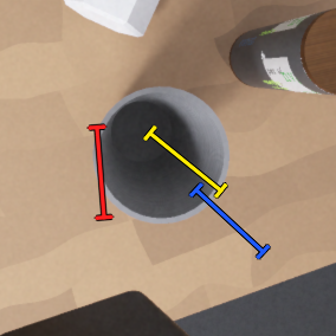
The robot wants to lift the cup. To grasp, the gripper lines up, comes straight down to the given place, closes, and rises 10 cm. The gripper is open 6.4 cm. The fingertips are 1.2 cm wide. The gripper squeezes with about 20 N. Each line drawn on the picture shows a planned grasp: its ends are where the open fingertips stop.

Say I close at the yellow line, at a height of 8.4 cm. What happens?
It's held firmly, and lifts cleanly.
